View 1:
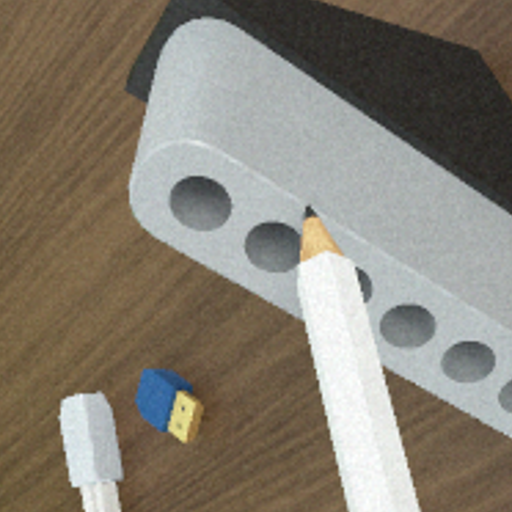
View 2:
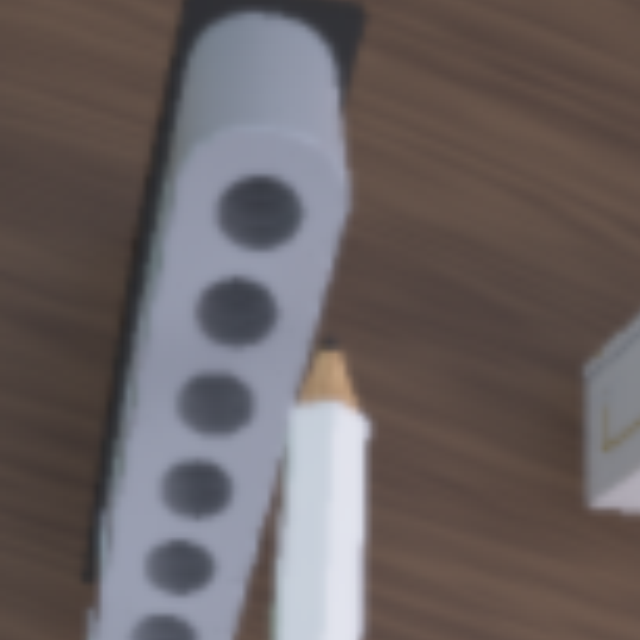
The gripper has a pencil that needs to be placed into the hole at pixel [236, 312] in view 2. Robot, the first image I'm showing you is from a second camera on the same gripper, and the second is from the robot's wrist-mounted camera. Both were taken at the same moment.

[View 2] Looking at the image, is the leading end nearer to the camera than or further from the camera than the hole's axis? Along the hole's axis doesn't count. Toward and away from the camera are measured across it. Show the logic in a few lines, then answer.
View 2: leading end at [330, 336], hole at [236, 312]
View 1: leading end at [308, 207], hole at [274, 247]
Let g be the gap along the axis, d the offset away from view 2's camera, and s the offset to the right in view 2
s ≈ 11.8 mm
In view 2 it looks 2.8 mm out along the axis: 0.51 g + 0.86 d - 0.05 s = 2.8
In view 1 it looks 5.0 mm across the axis (right is positive): 0.97 d + 0.25 s = 5.0
Solving: g = 3.1 mm, d = 2.1 mm
Answer: further
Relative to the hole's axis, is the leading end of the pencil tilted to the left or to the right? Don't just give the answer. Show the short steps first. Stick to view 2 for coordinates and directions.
Leading end at [330, 336]
30 mm back along its center line: [321, 523]
If it were straight, that would be at [340, 476]
The difference has a component of 18.7 px to the left
At about 8.82 px/mm, that's 18.7 / 8.82 = 2.1 mm
Its tail end leans asin(2.1 / 30) = 4° that way, so its leading end points to the right
Answer: right
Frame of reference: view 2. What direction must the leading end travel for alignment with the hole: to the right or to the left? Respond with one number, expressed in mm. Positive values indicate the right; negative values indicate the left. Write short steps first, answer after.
Leading end at [330, 336], hole at [236, 312]
Gap along the axis ≈ 3.1 mm
Pushed straight in, it lands at [329, 324]
Its miss has a component of 92.5 px to the right
Scale that way ≈ 7.83 px/mm
Offset = 92.5 / 7.83 = 11.8 mm
Answer: -11.8
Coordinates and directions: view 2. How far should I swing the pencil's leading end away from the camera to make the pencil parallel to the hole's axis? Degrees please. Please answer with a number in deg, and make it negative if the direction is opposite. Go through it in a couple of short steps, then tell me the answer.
If it were straight, the pencil would be seen about 32° from end-on
It's seen about 46° from end-on
Its tail end leans 46 - 32 = 14° further from the camera, so its leading end points nearer to the camera
Answer: +14
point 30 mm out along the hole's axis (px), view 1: [264, 361]
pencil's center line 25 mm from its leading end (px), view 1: [336, 319]
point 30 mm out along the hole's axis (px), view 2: [233, 448]
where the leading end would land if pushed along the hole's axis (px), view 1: [308, 196]
